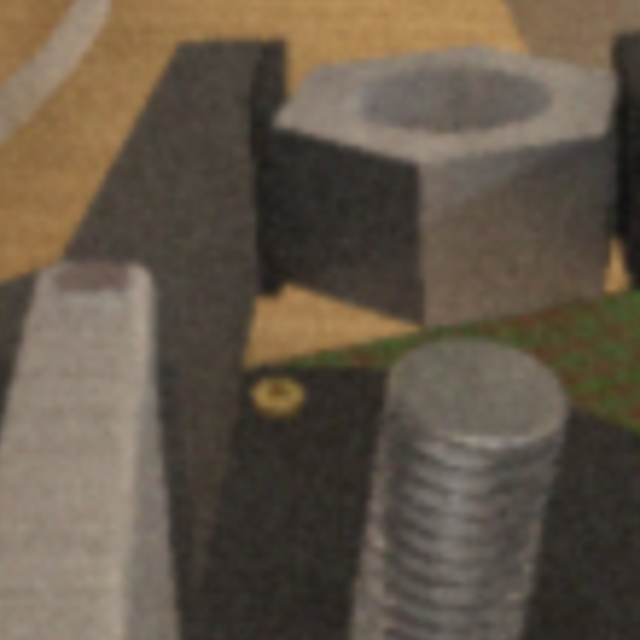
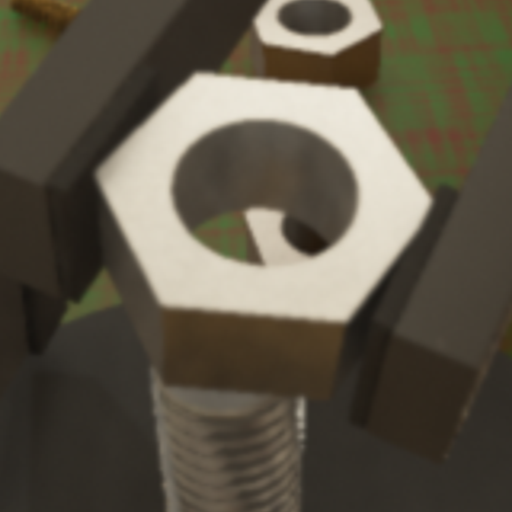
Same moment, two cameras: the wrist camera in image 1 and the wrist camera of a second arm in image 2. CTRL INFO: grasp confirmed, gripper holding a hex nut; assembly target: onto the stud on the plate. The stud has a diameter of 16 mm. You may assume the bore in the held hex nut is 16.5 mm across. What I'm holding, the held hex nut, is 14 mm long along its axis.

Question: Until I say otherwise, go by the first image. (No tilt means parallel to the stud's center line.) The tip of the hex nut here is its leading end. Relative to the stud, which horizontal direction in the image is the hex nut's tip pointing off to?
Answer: Right

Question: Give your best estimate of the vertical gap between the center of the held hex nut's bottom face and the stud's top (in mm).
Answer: 12.8

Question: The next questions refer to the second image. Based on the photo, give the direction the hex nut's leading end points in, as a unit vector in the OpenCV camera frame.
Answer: [-0.10, 0.60, 0.80]

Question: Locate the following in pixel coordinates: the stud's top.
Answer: (226, 356)

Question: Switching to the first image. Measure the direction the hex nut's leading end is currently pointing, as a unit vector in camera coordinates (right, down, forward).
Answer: [0.03, 0.95, 0.31]

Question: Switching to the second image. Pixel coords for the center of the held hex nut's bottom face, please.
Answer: (257, 277)

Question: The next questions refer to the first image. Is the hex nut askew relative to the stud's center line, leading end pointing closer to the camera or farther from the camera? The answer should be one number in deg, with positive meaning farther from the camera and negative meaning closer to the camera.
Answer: -7.9

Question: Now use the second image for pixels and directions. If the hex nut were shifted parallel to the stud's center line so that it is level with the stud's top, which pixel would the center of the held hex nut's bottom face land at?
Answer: (260, 367)

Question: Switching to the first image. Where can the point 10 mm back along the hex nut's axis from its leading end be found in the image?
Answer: (451, 141)

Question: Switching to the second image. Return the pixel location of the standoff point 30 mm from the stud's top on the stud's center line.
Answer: (212, 122)

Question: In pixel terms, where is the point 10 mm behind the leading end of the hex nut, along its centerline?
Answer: (263, 214)

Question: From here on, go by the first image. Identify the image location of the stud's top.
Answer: (478, 387)

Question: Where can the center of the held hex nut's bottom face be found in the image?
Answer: (454, 256)

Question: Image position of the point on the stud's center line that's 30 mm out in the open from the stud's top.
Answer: (534, 74)

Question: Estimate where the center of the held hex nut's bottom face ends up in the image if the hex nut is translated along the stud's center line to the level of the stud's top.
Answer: (433, 383)

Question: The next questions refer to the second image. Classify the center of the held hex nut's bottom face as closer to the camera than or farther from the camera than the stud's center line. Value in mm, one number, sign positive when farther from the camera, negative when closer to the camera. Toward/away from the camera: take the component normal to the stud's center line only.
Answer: -1.8

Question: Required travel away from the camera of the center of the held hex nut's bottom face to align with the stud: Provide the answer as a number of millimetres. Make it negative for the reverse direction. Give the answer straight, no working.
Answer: 1.8
